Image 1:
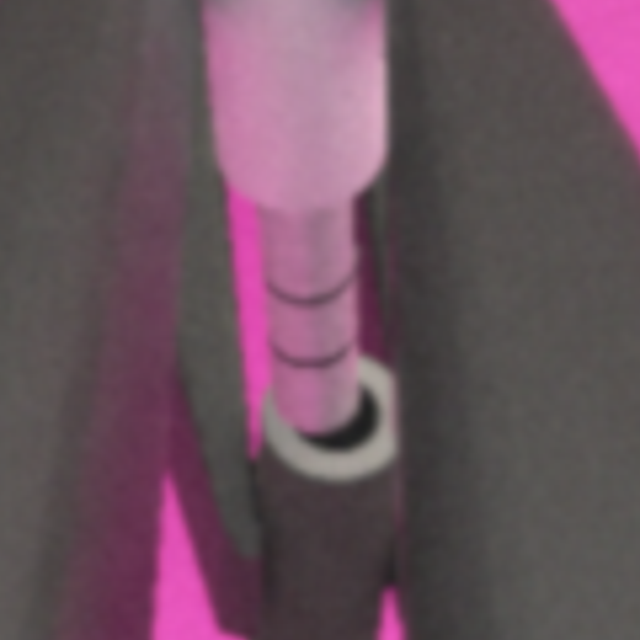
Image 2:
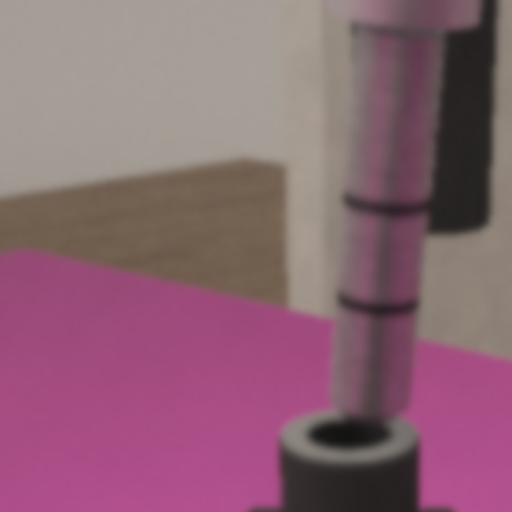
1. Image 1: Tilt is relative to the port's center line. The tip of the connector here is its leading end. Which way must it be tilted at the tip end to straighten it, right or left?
left

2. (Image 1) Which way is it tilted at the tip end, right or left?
right

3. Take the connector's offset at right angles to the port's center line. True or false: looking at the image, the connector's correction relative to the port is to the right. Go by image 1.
True

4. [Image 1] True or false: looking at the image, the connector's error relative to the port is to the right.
False
